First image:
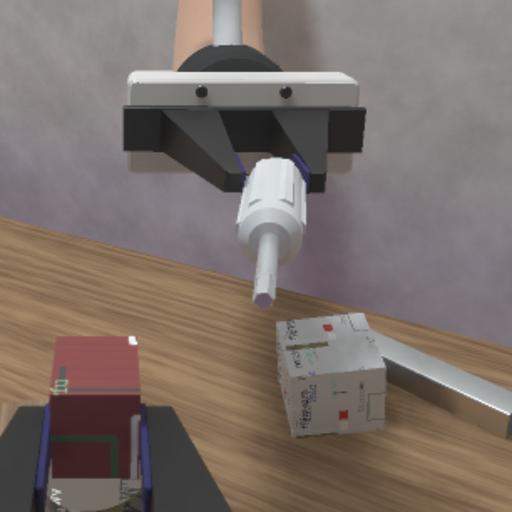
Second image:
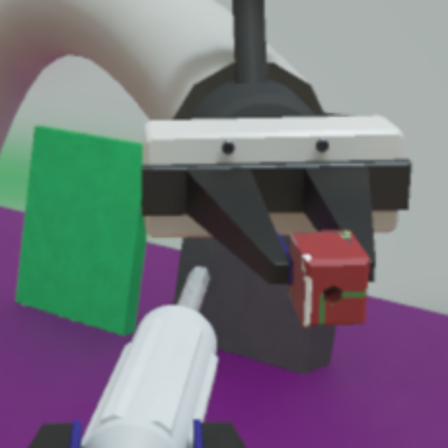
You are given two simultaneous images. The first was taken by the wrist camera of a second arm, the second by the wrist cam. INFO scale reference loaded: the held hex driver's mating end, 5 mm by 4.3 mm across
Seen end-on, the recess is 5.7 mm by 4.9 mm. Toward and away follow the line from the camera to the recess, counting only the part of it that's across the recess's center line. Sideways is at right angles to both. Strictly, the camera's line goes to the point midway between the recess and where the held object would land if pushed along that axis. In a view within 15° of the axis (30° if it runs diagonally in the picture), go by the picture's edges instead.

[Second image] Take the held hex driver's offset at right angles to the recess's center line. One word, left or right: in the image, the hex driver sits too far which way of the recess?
left

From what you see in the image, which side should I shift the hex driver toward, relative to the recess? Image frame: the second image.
The right

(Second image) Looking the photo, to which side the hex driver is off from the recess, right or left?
Left

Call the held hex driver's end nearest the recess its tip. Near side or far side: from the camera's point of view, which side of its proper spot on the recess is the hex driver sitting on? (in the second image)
Near side

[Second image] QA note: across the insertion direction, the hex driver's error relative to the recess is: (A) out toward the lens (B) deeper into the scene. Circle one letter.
A

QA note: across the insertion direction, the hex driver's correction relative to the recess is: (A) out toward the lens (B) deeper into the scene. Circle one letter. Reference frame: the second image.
B

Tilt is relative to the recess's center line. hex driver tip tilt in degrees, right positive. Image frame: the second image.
11

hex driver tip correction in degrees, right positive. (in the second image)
-11

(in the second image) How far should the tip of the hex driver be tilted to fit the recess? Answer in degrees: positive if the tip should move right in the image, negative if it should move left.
-11°

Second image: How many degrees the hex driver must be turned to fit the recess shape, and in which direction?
18° clockwise

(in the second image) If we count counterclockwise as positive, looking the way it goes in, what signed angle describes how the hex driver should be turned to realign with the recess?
-18°
